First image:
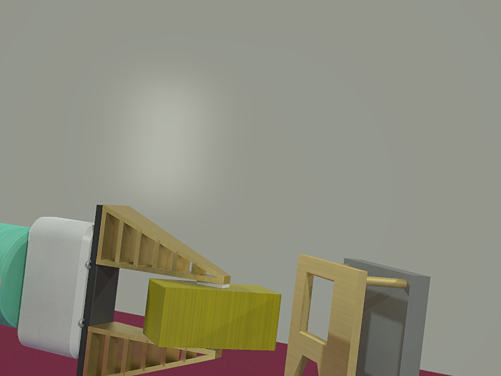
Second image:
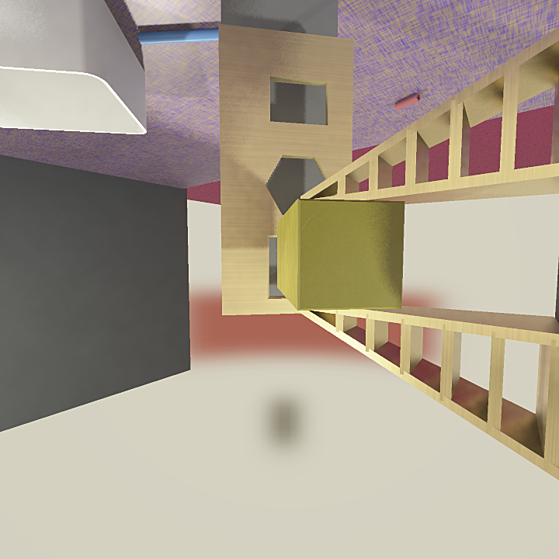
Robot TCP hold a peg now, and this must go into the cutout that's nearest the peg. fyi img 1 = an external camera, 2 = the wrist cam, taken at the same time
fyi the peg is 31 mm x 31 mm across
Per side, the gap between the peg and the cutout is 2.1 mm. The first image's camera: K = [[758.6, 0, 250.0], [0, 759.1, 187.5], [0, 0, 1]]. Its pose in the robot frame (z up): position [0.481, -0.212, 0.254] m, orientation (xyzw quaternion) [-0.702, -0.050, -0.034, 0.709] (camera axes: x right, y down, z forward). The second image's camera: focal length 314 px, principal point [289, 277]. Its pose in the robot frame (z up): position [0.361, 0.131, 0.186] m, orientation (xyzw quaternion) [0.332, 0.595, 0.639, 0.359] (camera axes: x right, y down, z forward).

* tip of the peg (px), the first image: [267, 317]
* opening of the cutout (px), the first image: [315, 307]
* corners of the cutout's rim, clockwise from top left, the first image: [306, 273], [333, 282], [325, 344], [299, 330]
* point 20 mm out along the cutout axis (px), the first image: [284, 305]
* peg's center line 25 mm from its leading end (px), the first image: [226, 314]
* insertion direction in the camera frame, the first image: [0.93, 0.11, 0.36]
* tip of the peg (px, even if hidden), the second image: [308, 255]
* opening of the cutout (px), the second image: [298, 267]
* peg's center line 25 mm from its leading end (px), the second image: [319, 255]
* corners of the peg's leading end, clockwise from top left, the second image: [278, 224], [338, 225], [337, 285], [278, 285]
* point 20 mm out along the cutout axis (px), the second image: [305, 268]
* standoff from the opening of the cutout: 30.4 mm
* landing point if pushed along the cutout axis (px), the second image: [297, 255]
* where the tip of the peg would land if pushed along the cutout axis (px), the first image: [315, 319]

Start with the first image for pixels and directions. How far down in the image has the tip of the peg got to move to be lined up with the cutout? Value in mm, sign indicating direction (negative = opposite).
-7.1

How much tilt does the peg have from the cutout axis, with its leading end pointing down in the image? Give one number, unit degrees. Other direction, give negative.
0

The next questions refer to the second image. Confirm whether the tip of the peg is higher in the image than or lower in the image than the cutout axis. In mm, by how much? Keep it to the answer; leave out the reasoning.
7.1 mm higher

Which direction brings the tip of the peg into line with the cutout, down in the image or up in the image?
down
